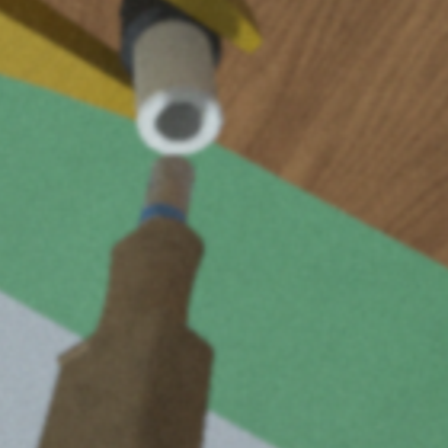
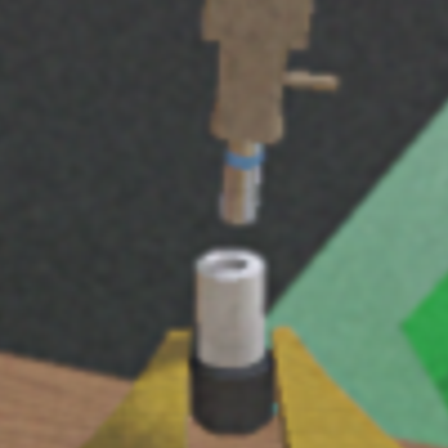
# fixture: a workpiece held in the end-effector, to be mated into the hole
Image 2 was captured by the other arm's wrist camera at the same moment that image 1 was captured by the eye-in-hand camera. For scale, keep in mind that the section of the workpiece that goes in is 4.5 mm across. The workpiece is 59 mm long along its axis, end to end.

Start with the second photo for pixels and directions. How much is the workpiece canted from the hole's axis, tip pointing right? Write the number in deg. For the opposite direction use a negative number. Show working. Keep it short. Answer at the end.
Tip at (238, 215)
20 mm back along its center line: (251, 74)
If it were straight, that would be at (235, 66)
The difference has a component of 15.0 px right
At about 8.07 px/mm, that's 15.0 / 8.07 = 1.9 mm
Its back end leans asin(1.9 / 20) = 5° that way, so its tip points left
So: -5
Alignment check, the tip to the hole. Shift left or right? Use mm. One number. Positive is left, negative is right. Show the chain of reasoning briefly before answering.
Tip at (238, 215), hole at (229, 263)
Gap along the axis ≈ 6.9 mm
Pushed straight in, it lands at (239, 264)
Its miss has a component of 9.9 px right
Scale that way ≈ 7.51 px/mm
Offset = 9.9 / 7.51 = 1.3 mm
So: 1.3
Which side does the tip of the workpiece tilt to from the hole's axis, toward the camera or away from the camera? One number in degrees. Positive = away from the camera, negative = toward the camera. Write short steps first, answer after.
If it were straight, the workpiece would be seen about 70° from end-on
It's seen about 60° from end-on
Its back end leans 70 - 60 = 10° toward the camera, so its tip points away from the camera
So: 10
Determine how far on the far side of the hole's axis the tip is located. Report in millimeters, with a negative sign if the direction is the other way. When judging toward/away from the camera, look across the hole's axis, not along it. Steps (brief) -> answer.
The second photo: tip at (238, 215), hole at (229, 263)
The first photo: tip at (173, 171), hole at (180, 123)
Let g be the gap along the axis, d the offset away from the second photo's camera, and s the offset to the right in the second photo
s ≈ 1.3 mm
In the second photo it looks 6.2 mm out along the axis: 0.92 g + 0.38 d = 6.2
In the first photo it looks -1.2 mm across the axis (right is positive): 0.68 d - 0.74 s = -1.2
Solving: g = 6.9 mm, d = -0.4 mm
So: -0.4
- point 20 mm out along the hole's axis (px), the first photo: (195, 256)
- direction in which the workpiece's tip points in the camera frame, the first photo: [0.18, -0.59, 0.79]
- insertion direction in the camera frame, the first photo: [0.00, -0.62, 0.78]
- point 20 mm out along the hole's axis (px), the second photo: (226, 118)
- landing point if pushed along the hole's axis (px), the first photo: (169, 129)
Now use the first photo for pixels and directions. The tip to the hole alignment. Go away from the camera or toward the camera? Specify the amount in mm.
toward, 0.7 mm
